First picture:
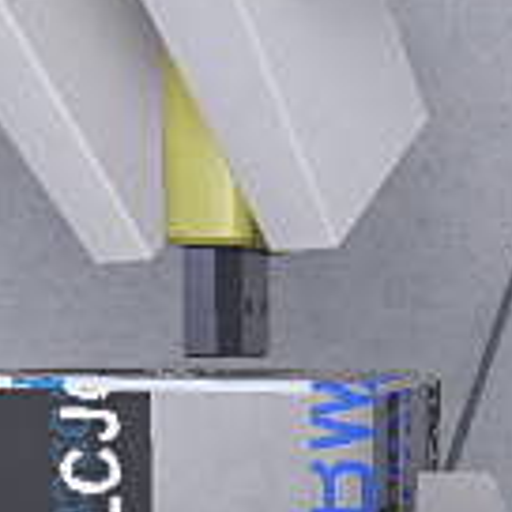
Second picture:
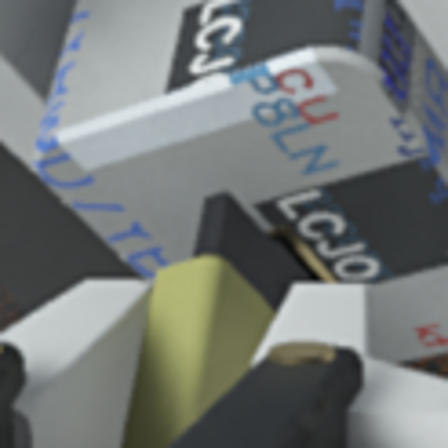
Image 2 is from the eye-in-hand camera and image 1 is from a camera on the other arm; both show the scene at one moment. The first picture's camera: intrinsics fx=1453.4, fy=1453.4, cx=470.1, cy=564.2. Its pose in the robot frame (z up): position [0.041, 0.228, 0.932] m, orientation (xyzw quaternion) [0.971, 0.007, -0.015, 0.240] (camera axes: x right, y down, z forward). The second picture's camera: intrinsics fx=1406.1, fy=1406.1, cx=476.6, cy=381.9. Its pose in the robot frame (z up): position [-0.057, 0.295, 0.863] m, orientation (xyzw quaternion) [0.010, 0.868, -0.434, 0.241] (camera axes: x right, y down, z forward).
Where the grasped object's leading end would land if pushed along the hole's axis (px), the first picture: (231, 375)
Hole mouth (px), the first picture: (257, 372)
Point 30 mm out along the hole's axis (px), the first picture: (255, 37)
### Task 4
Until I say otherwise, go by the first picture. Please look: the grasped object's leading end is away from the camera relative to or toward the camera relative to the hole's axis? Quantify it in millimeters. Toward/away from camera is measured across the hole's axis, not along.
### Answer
Toward, 9.3 mm
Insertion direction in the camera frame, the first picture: [-0.02, 0.99, 0.15]
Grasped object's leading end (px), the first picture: (231, 356)
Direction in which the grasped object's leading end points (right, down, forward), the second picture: [0.04, -0.83, 0.55]
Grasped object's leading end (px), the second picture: (248, 237)
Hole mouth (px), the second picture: (299, 280)
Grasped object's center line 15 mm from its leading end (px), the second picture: (227, 363)
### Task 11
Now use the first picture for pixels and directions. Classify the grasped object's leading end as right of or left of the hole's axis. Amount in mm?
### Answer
Left, 2.3 mm
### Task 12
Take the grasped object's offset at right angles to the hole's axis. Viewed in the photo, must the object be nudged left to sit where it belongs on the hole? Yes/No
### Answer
No
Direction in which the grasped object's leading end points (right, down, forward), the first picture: [-0.02, 0.99, 0.15]
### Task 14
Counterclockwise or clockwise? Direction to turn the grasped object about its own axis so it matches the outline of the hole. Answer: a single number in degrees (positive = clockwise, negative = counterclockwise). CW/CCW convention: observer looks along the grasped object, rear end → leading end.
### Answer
0
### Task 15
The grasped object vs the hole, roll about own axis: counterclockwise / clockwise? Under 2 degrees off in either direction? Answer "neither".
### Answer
neither
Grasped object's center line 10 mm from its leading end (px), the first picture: (230, 238)
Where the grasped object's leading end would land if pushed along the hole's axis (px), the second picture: (250, 225)
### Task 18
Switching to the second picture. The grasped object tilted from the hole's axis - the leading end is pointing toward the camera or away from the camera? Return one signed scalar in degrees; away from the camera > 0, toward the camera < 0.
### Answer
0
